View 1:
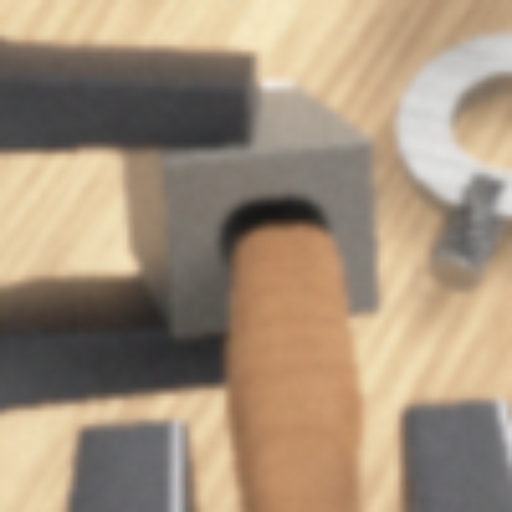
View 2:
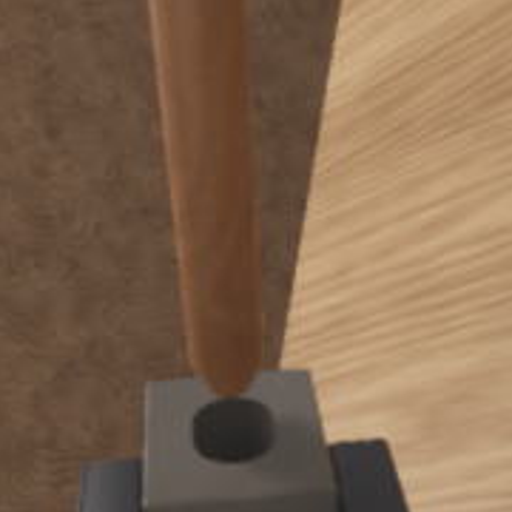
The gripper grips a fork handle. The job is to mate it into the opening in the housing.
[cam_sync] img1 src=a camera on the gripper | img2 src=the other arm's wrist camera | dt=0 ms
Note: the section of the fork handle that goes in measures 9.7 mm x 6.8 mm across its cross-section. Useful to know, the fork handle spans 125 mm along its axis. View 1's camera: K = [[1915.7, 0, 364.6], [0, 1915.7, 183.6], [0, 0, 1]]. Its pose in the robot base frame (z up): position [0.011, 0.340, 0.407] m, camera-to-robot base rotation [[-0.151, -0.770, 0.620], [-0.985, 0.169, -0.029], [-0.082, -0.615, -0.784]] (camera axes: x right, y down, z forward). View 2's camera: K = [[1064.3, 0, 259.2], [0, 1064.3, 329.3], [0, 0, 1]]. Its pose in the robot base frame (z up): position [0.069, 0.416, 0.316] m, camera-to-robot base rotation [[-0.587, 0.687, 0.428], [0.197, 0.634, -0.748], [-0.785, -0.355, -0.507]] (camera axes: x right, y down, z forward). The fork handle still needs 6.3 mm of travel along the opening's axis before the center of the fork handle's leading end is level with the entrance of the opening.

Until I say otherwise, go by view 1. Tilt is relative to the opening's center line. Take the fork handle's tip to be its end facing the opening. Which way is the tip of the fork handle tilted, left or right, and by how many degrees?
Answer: Right, 10.8 degrees

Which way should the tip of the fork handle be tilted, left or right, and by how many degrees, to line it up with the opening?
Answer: Left, 10.8 degrees

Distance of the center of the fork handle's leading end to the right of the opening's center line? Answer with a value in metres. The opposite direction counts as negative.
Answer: -0.0002
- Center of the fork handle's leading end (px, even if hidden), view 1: (286, 253)
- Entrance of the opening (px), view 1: (275, 238)
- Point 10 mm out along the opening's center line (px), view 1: (296, 262)
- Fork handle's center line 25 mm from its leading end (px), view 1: (290, 329)
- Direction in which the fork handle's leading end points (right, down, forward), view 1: [-0.05, -0.21, 0.98]
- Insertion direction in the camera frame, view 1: [-0.24, -0.20, 0.95]
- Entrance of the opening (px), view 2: (233, 428)
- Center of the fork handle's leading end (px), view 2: (228, 376)
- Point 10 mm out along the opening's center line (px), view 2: (226, 341)
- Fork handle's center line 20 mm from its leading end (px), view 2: (214, 200)
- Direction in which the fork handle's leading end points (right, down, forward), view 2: [0.04, 0.75, 0.66]
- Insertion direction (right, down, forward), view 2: [0.05, 0.86, 0.51]
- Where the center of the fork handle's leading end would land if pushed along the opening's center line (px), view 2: (233, 430)
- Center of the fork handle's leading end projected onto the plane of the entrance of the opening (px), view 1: (272, 237)
